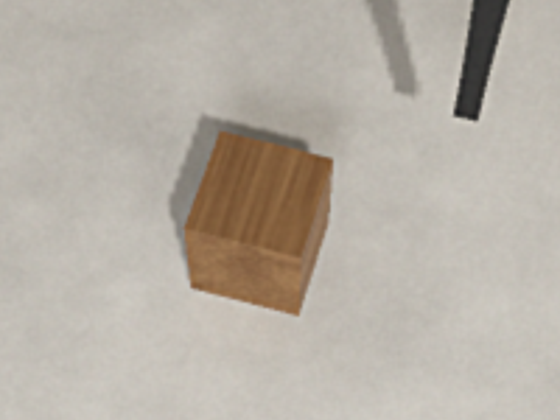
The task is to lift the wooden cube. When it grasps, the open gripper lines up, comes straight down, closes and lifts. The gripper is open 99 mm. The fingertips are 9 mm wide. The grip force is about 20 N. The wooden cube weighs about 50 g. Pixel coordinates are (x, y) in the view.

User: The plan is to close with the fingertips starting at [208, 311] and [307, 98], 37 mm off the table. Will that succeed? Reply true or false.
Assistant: true
